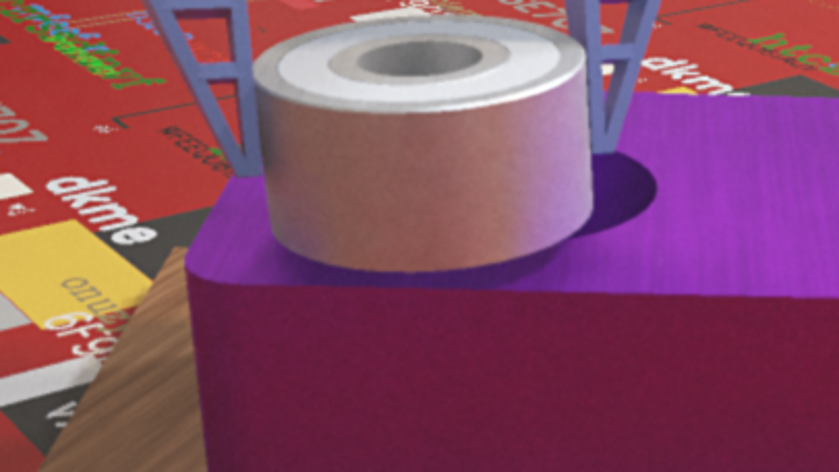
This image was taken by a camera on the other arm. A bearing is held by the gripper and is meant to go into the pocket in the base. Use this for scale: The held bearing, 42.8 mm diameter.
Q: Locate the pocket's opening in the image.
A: (507, 185)
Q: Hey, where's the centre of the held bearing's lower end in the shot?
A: (433, 209)
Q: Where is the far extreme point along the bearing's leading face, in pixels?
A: (434, 156)
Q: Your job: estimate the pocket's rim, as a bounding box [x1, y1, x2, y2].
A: [353, 133, 656, 244]
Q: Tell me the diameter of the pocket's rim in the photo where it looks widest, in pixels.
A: 303 px
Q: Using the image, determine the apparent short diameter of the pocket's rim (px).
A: 111 px
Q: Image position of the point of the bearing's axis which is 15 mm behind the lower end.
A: (424, 102)
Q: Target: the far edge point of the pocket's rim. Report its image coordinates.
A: (503, 133)
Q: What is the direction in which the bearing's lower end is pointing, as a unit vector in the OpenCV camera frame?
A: [0.00, 0.89, 0.45]
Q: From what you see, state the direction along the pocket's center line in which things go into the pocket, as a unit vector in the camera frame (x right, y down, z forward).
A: [-0.05, 0.89, 0.46]
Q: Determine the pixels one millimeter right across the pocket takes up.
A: 7.0
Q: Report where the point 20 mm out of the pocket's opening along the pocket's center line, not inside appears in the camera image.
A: (504, 51)
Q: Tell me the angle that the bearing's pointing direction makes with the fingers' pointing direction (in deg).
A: 22°
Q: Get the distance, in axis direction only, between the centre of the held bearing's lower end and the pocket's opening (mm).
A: 3 mm
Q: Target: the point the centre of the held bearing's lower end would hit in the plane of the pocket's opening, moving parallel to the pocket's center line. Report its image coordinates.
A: (434, 231)
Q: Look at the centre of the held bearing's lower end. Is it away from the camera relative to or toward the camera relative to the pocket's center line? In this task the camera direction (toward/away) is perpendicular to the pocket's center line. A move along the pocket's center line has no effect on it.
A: Toward
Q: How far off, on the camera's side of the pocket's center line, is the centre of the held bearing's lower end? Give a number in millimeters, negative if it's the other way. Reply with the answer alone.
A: 17
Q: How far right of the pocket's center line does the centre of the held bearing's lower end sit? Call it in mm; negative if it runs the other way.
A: -10
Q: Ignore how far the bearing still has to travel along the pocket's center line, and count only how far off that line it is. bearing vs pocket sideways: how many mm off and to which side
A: 10 mm, left
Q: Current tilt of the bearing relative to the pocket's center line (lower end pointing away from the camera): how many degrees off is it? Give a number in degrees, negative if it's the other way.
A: -1
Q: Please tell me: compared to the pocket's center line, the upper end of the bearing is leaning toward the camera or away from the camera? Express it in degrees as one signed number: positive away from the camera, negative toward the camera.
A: 1
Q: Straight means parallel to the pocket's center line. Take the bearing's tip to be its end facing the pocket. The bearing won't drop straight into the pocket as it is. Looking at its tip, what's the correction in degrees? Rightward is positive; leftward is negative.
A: -2°
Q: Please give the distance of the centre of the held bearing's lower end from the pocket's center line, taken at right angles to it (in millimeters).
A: 19 mm
